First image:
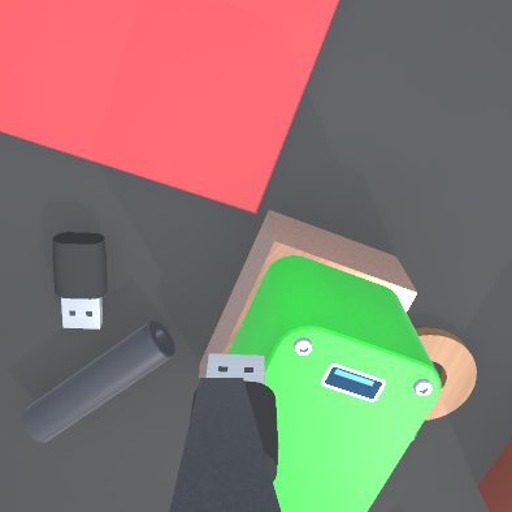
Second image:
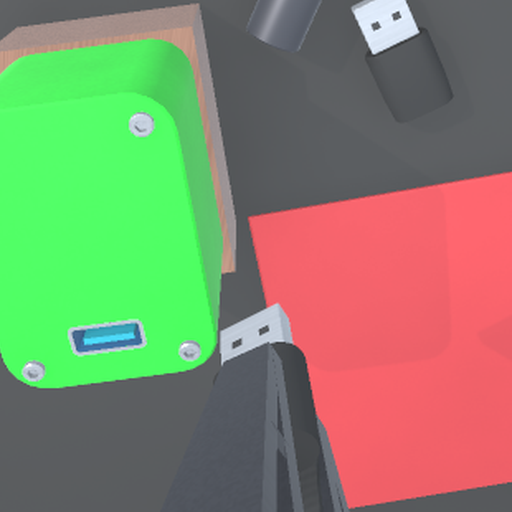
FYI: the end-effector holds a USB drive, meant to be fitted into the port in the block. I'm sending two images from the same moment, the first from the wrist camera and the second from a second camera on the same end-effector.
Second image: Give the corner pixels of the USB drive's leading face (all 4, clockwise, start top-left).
[219, 330], [277, 301], [289, 319], [231, 347]
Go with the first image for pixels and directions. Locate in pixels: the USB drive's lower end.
[236, 362]
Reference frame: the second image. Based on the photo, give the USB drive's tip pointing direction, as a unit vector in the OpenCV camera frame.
[-0.10, -0.38, 0.92]
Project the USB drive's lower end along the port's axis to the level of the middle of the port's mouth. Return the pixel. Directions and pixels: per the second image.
[254, 310]
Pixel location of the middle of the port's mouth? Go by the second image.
[107, 337]
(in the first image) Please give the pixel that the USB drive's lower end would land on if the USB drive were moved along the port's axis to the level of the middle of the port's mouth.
[236, 350]
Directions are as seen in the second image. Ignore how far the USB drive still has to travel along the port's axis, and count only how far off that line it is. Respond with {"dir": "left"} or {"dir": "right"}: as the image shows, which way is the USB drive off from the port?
{"dir": "right"}
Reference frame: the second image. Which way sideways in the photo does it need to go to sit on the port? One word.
left
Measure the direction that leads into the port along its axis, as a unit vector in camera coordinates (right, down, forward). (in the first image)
[0.00, -0.35, 0.94]
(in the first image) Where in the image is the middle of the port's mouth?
[353, 382]
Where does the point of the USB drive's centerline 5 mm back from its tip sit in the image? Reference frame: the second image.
[256, 343]
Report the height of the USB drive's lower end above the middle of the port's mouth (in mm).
4.4 mm
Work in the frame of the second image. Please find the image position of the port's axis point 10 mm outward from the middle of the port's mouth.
[96, 374]
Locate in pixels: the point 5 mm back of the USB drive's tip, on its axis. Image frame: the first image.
[235, 376]
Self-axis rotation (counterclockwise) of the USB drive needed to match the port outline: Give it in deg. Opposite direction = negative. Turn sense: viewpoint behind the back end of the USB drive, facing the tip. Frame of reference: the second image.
-20.6
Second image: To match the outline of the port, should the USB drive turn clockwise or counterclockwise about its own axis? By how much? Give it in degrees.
Clockwise, 20.6 degrees
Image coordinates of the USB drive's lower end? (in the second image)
[254, 325]
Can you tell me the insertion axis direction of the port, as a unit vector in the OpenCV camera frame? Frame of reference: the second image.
[-0.05, -0.37, 0.93]
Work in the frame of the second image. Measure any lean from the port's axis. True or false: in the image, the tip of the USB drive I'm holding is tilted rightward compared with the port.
False
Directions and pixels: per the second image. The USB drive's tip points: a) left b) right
a
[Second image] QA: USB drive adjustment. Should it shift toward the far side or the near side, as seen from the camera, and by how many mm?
Far side, 9.8 mm
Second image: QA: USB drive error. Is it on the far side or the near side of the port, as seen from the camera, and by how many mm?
Near side, 9.8 mm
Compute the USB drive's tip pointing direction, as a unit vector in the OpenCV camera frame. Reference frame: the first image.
[0.04, -0.31, 0.95]
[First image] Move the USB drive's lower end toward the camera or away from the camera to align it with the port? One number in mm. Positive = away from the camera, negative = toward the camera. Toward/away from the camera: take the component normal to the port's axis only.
13.4
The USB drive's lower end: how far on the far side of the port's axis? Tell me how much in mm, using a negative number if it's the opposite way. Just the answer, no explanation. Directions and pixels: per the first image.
-13.4
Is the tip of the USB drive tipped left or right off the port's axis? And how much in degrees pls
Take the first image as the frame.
Right, 2.0 degrees
